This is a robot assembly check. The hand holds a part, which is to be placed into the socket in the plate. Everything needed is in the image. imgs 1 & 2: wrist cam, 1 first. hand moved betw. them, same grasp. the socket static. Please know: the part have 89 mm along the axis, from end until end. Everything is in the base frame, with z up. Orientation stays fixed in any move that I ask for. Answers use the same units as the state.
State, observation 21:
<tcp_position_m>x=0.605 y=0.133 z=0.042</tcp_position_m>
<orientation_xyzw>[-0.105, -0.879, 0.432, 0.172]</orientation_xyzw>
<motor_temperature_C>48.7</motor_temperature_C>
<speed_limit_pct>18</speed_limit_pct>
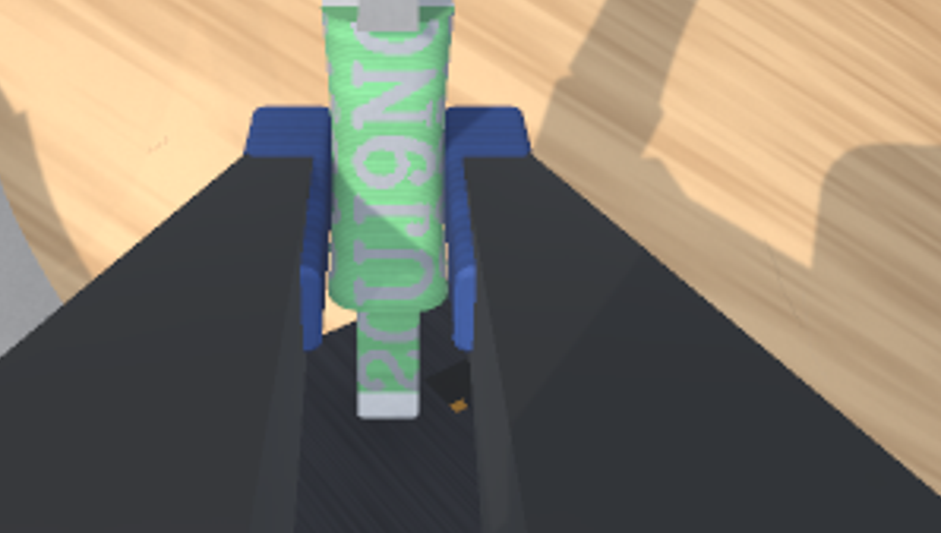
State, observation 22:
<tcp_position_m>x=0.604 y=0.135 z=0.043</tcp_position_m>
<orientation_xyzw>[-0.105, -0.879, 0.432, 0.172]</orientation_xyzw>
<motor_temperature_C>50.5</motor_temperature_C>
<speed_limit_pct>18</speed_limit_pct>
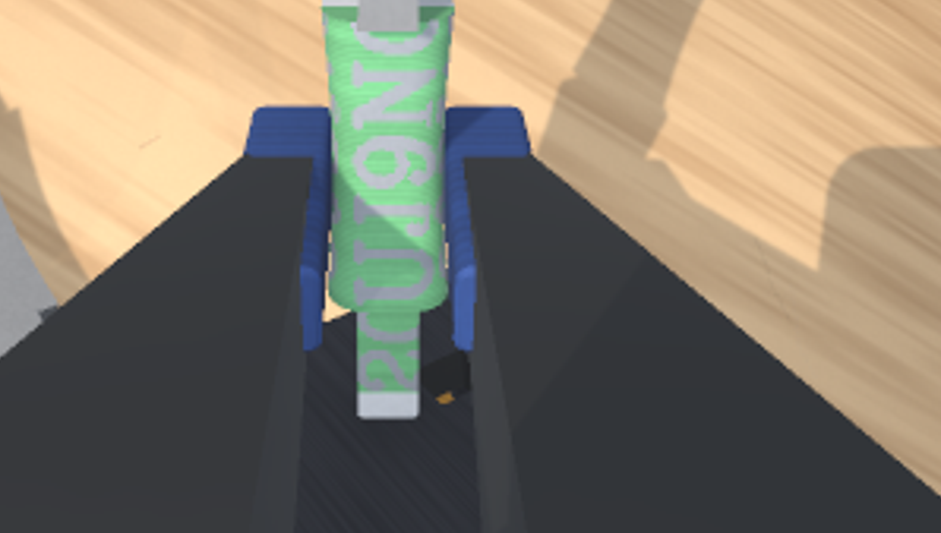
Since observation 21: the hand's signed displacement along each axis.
x=-0.001 y=0.002 z=0.001
